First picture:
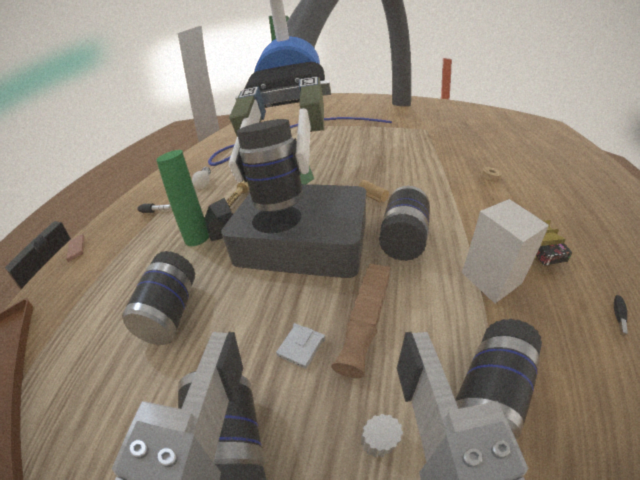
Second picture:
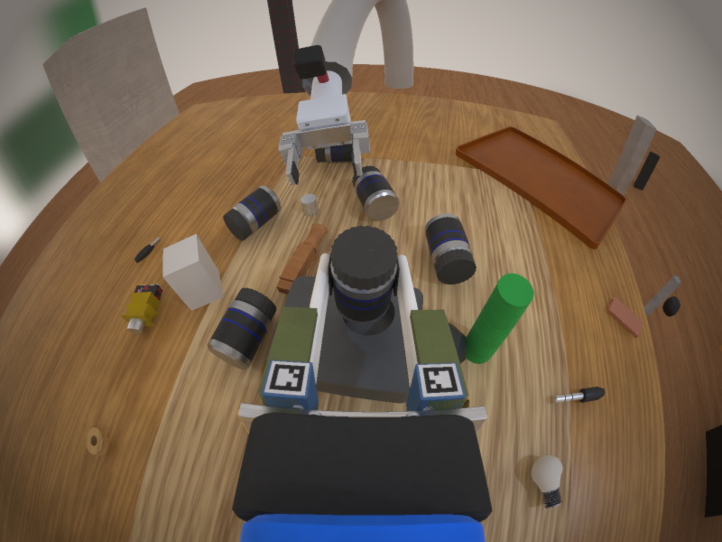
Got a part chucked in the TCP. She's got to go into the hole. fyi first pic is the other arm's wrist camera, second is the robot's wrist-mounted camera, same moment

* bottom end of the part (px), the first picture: (278,201)
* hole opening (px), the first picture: (276,218)
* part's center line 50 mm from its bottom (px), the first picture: (265,138)
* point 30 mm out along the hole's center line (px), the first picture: (270,184)
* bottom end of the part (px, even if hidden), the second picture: (362,300)
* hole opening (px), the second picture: (368,311)
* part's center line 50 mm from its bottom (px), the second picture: (364,260)
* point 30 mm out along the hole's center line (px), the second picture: (367,289)
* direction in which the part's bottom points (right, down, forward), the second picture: [-0.01, 0.56, 0.83]
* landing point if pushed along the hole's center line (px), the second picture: (363,311)
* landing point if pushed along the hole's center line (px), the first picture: (281,218)
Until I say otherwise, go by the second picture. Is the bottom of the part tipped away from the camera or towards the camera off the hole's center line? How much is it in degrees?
away, 5°
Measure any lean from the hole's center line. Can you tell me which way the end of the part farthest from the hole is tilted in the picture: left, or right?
Right
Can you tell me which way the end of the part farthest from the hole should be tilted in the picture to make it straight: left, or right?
Left
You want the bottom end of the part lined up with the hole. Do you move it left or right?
right
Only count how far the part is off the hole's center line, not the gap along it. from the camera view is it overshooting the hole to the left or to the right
to the left
